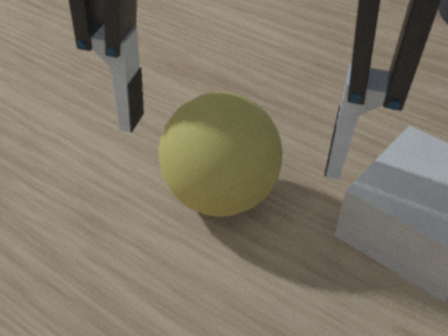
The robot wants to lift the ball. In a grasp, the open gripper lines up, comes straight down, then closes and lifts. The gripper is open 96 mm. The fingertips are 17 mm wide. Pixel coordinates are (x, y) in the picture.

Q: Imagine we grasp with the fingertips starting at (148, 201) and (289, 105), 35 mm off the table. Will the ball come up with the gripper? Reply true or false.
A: true
